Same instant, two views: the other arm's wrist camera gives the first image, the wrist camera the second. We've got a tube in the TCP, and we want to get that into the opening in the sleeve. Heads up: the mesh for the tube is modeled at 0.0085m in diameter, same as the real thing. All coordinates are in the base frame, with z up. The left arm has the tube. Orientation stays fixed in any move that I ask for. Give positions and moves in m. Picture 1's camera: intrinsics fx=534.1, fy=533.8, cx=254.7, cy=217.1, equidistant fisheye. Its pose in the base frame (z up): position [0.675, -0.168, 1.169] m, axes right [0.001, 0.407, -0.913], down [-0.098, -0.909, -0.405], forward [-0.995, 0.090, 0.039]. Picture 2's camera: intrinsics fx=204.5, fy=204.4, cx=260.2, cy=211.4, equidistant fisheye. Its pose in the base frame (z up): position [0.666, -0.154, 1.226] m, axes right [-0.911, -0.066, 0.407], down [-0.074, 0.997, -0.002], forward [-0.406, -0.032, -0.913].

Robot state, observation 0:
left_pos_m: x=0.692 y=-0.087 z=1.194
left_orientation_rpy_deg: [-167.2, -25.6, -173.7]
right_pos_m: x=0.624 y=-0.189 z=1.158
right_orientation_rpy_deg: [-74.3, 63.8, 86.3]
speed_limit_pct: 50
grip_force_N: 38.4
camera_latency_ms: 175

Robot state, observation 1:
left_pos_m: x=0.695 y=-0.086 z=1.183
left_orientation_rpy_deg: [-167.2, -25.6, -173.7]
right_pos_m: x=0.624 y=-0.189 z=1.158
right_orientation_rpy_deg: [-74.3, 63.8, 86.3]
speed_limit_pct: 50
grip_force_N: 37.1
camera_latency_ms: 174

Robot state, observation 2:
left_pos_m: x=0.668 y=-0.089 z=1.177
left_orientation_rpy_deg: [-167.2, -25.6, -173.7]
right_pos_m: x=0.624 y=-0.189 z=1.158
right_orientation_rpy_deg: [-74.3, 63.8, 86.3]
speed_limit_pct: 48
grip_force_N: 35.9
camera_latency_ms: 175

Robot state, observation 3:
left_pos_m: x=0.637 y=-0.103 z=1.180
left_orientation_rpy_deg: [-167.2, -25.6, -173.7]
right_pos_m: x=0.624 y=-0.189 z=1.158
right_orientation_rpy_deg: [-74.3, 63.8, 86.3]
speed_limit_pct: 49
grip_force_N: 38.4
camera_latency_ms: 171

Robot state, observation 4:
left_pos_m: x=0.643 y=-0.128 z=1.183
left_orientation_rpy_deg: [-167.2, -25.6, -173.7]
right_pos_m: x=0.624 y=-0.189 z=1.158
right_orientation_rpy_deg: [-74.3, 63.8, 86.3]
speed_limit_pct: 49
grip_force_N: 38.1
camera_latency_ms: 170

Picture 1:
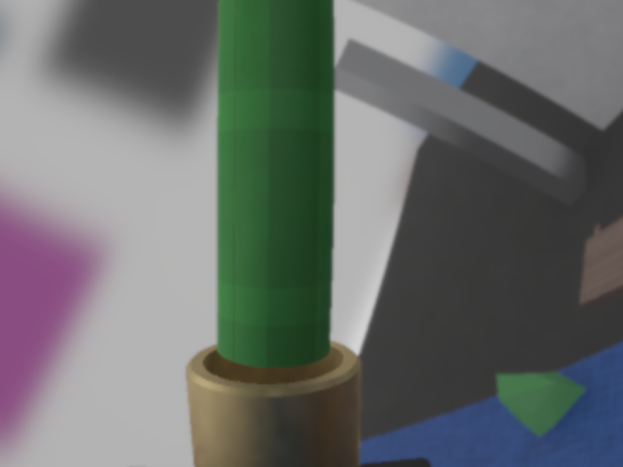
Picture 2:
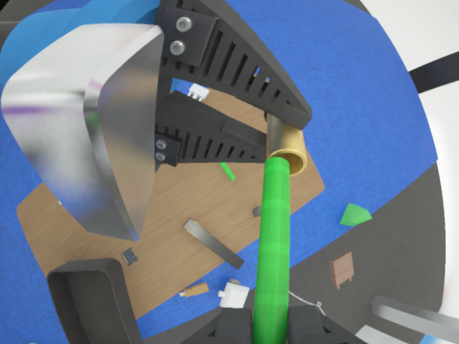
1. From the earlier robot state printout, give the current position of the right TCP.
x=0.624 y=-0.189 z=1.158

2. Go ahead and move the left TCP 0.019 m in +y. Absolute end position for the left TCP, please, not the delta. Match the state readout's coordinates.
x=0.643 y=-0.109 z=1.183

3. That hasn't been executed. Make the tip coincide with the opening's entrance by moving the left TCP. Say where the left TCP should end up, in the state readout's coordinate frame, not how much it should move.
x=0.638 y=-0.129 z=1.182
